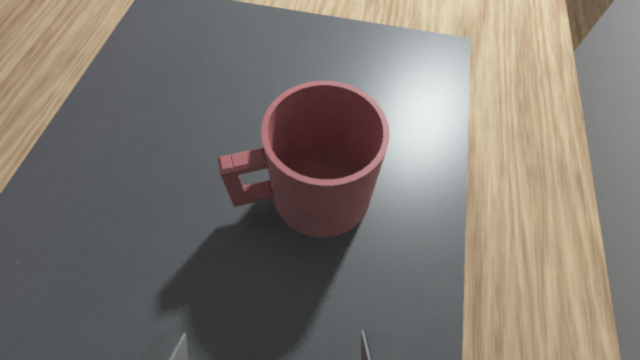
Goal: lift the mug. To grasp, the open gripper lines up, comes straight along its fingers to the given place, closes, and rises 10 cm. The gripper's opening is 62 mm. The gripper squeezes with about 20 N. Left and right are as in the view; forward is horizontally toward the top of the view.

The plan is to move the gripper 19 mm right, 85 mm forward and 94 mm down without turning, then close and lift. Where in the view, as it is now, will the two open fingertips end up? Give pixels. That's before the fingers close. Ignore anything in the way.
(275, 223) and (366, 223)

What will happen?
A finger catches its edge, and pushes it aside.

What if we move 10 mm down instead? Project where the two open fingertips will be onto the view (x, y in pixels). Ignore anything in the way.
(194, 349) and (357, 346)

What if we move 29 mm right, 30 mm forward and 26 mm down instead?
(279, 280) and (414, 278)

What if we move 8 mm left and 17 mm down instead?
(179, 350) and (336, 347)

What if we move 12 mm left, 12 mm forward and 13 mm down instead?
(173, 316) and (327, 314)
